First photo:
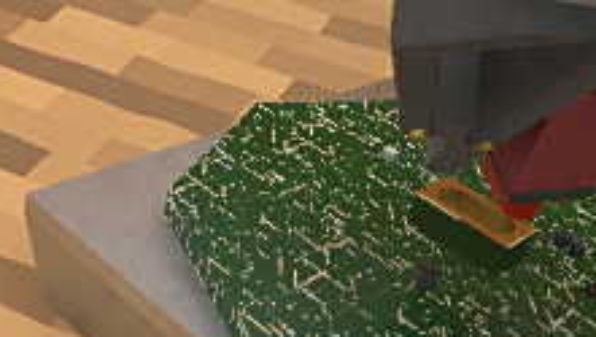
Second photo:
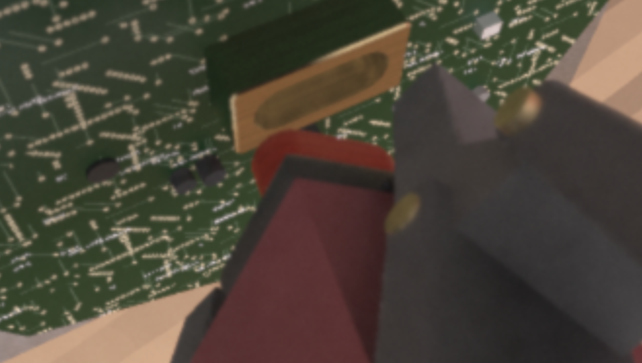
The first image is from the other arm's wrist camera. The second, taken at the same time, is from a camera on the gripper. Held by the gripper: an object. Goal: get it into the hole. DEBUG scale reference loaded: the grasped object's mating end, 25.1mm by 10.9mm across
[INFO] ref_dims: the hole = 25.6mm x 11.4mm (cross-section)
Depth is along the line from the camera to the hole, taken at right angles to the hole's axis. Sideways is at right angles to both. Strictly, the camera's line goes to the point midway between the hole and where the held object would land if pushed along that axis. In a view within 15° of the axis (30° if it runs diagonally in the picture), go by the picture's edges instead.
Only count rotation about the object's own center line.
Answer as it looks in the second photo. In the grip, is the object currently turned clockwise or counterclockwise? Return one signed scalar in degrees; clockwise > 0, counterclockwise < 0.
-14.4
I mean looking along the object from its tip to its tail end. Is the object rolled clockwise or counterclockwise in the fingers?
Clockwise
